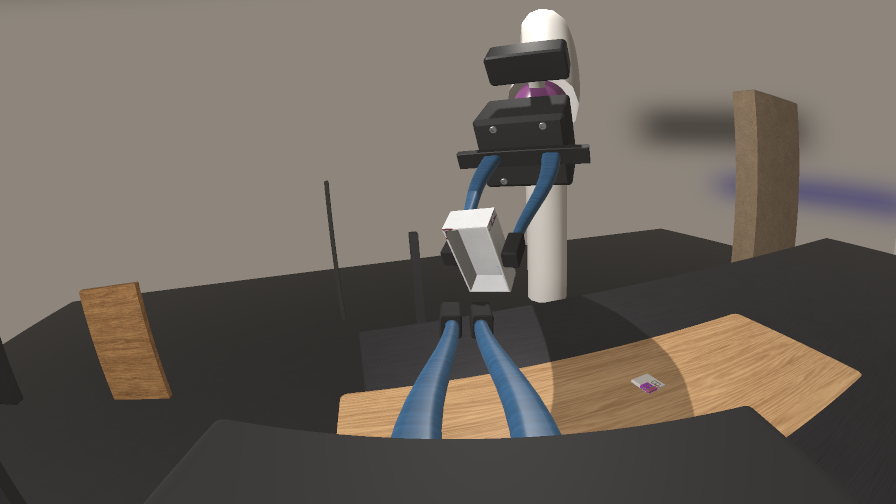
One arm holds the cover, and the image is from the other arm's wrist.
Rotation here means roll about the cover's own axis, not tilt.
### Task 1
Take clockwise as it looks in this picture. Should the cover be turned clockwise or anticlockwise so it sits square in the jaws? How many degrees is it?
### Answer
clockwise, 4.4°
